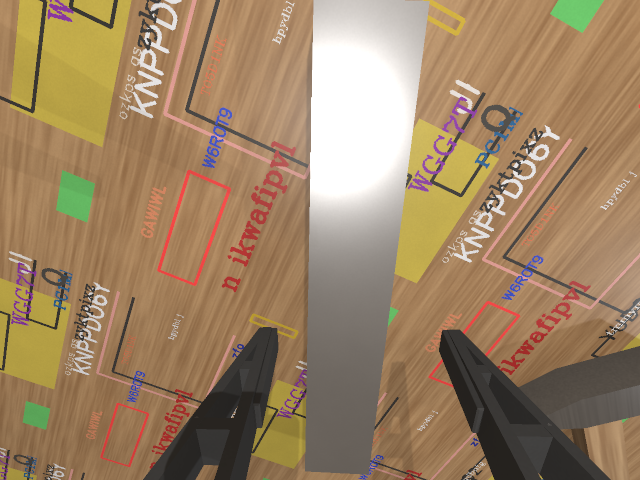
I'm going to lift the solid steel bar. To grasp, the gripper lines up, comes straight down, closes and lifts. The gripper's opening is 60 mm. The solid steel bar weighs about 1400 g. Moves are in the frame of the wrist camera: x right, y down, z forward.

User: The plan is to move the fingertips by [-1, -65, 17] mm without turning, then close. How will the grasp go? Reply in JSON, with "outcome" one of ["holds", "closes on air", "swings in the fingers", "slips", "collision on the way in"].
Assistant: {"outcome": "swings in the fingers"}

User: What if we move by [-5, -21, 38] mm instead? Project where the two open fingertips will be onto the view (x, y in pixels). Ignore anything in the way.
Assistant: [278, 272] and [402, 272]

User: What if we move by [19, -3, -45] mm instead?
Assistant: [334, 378] and [584, 382]
